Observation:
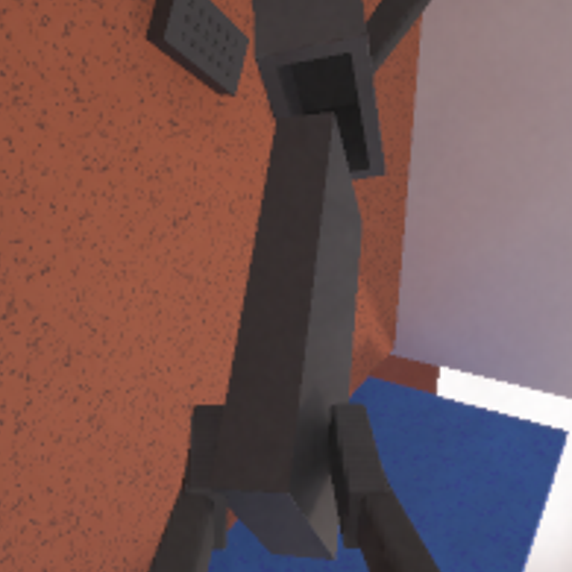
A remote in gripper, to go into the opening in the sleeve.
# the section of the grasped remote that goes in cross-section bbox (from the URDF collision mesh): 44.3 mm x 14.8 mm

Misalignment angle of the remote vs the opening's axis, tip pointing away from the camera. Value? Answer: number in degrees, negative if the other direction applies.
5

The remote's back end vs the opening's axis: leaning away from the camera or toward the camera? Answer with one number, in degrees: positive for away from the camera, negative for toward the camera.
-5

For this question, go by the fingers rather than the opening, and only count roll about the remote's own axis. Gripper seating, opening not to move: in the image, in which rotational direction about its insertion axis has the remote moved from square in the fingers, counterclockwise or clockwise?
Counterclockwise

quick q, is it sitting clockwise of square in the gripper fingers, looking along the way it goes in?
no

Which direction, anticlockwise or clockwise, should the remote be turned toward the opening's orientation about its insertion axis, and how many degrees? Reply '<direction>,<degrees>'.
clockwise,3

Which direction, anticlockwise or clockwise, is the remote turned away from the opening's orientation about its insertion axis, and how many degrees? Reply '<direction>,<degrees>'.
anticlockwise,3

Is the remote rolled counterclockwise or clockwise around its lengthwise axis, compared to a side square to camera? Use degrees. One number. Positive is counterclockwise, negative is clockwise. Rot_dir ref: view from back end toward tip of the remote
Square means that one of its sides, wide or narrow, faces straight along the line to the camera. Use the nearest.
16
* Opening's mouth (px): (327, 122)
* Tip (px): (322, 174)
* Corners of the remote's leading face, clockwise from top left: (276, 118), (334, 111), (362, 222), (313, 225)
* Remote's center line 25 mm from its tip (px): (313, 247)
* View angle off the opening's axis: 48°
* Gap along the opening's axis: 18.3 mm
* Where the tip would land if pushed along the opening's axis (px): (318, 123)
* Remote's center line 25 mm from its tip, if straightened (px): (329, 251)
